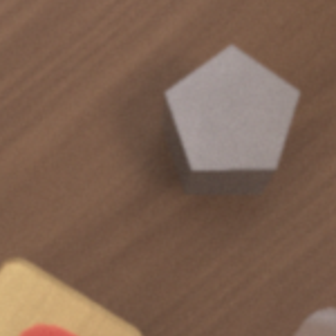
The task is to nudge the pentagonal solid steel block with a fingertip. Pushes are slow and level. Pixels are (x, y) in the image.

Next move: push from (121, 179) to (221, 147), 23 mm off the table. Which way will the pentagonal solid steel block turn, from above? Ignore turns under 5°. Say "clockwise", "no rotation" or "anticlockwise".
anticlockwise
